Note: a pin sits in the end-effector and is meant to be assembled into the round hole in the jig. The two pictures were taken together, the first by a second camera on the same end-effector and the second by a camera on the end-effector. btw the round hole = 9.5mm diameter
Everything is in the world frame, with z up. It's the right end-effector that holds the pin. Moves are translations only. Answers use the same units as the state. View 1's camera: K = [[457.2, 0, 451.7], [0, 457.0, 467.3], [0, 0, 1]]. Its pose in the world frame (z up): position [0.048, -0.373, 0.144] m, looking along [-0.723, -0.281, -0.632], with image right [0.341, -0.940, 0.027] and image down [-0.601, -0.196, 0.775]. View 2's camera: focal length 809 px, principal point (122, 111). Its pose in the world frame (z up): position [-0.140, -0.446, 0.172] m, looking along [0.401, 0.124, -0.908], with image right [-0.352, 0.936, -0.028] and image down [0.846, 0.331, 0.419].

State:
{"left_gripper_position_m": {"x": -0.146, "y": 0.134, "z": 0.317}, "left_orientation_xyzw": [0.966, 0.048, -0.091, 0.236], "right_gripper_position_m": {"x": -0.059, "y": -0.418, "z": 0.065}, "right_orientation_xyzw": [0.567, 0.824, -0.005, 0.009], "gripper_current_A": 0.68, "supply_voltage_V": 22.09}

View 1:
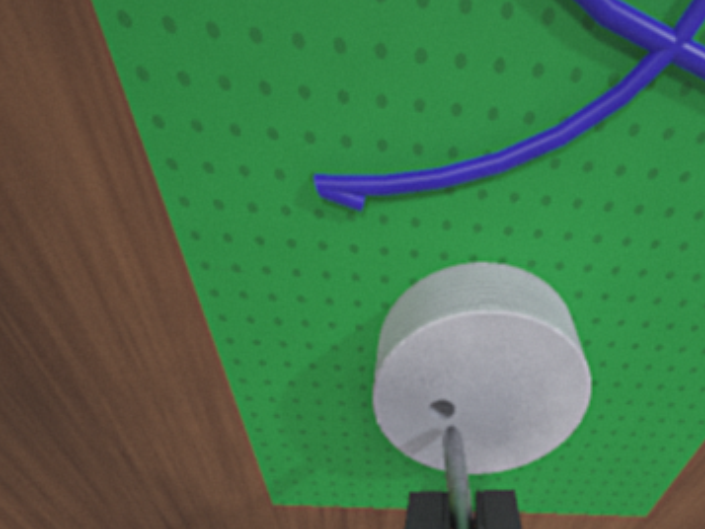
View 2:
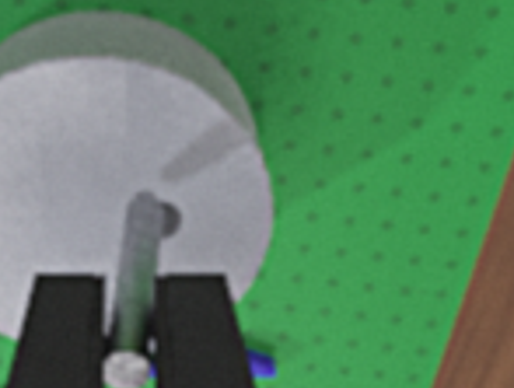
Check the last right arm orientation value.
[0.567, 0.824, -0.005, 0.009]
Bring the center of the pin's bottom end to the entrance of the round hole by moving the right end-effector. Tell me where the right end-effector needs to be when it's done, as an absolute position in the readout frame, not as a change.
{"x": -0.054, "y": -0.413, "z": 0.062}
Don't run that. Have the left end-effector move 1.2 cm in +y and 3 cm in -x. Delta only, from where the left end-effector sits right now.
{"x": -0.030, "y": 0.012, "z": 0.000}
